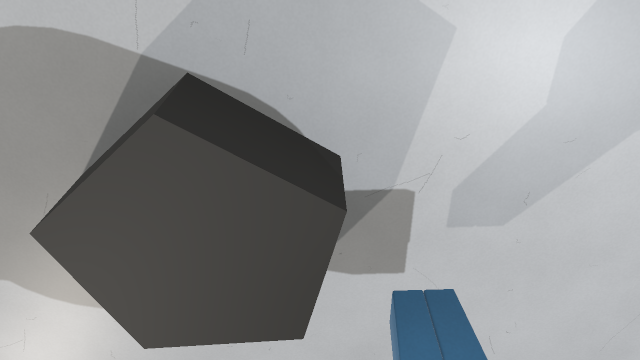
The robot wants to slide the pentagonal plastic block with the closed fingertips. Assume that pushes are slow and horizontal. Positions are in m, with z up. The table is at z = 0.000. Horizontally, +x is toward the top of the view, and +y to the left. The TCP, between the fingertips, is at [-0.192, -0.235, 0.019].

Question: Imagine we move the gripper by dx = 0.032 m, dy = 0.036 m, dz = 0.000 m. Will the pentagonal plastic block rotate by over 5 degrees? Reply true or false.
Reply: true

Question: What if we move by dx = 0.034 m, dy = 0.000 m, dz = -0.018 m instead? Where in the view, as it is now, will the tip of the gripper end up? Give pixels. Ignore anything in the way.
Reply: [422, 180]
